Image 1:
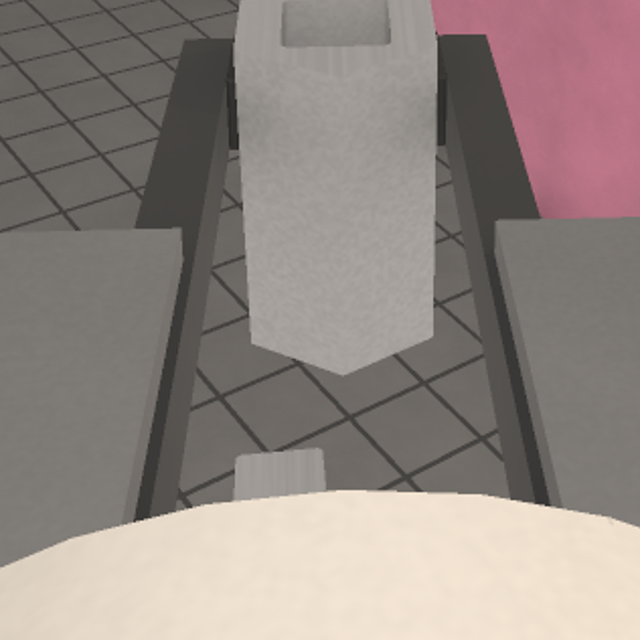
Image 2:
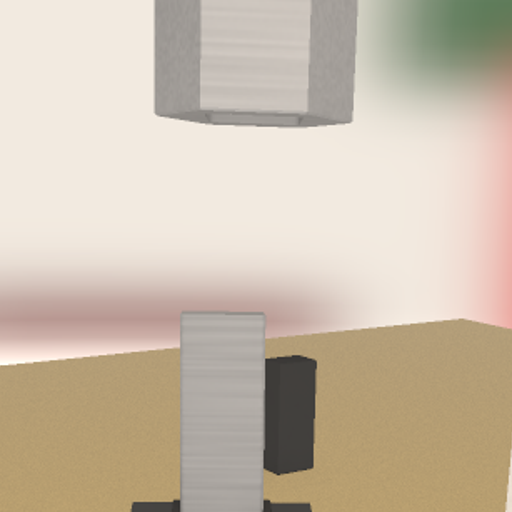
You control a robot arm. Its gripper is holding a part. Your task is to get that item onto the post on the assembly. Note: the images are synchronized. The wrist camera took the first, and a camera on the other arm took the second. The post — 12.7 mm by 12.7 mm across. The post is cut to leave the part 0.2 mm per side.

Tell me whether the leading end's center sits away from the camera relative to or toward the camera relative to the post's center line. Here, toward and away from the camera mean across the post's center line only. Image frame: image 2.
toward
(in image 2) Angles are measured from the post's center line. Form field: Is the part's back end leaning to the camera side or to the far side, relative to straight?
The back end leans 3° to the camera side.
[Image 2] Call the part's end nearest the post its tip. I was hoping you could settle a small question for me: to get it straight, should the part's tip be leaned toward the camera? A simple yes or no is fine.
Yes
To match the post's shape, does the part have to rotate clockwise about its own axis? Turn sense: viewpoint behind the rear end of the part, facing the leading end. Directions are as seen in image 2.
no
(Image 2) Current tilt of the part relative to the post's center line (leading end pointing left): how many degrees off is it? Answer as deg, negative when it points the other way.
1
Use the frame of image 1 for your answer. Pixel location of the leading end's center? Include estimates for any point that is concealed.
(341, 308)
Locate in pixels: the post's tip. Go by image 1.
(279, 484)
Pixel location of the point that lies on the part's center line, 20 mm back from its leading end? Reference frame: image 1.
(339, 184)
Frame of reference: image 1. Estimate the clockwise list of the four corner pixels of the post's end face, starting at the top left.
(235, 455), (322, 447), (325, 514), (232, 523)
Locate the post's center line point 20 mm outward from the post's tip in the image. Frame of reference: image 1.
(266, 376)
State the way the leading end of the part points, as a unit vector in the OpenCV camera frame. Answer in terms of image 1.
[-0.01, 0.89, 0.45]
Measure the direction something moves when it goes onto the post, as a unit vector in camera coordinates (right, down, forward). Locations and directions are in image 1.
[0.04, 0.89, 0.46]
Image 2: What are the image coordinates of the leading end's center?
(253, 119)
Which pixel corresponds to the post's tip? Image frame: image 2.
(223, 312)
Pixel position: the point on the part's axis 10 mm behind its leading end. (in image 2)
(255, 42)
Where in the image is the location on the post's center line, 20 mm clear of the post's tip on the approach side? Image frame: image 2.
(223, 177)
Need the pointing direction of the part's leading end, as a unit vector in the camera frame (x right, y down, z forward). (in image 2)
[-0.03, 0.97, 0.25]
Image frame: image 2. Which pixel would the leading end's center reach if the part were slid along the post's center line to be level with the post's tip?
(251, 316)
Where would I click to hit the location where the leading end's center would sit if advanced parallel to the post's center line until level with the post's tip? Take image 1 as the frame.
(353, 455)
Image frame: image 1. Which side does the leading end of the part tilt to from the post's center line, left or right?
left
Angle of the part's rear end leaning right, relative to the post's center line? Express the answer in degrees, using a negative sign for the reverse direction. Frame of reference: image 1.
3
